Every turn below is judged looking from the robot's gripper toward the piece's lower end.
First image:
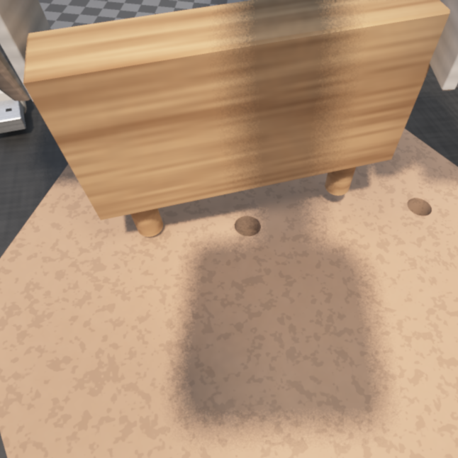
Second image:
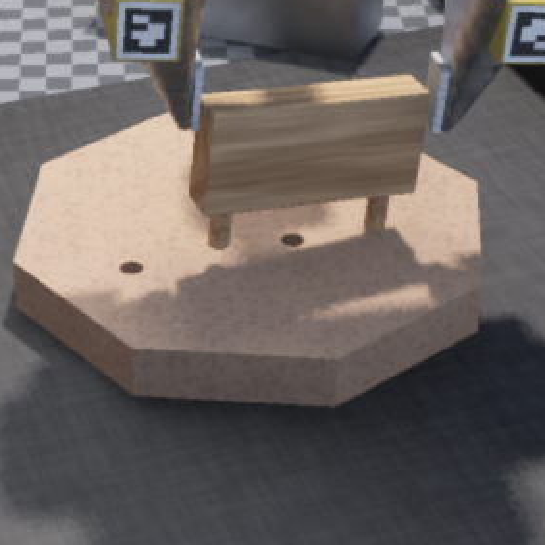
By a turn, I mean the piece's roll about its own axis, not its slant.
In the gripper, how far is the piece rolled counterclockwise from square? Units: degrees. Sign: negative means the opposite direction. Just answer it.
13

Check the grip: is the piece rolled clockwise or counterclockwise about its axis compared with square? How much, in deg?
13° counterclockwise

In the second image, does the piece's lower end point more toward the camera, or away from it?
away
